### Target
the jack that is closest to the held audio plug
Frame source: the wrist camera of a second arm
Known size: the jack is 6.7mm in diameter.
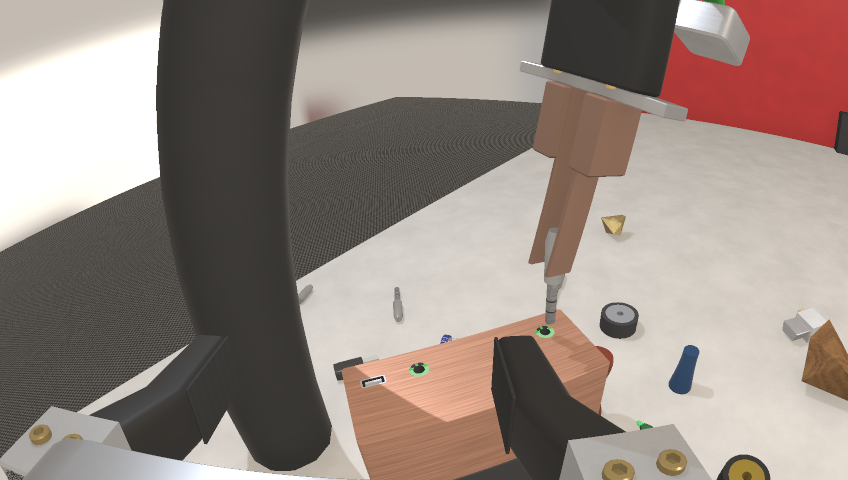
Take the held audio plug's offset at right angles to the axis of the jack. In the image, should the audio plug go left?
Yes
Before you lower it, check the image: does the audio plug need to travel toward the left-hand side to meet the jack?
Yes
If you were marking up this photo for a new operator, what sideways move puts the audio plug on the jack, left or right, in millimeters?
Left, 2.6 mm
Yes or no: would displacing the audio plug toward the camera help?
No
